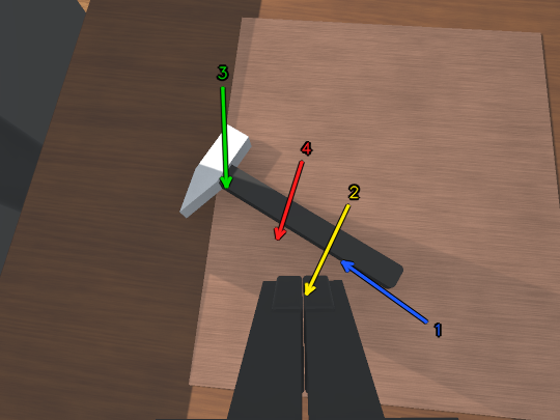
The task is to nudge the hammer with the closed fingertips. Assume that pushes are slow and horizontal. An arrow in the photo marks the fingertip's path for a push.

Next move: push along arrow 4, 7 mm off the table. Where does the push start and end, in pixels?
From [301, 162] to [277, 238]

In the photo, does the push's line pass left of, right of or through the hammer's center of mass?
Right of it

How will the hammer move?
It slides, and turns clockwise by about 35° (seen from above).
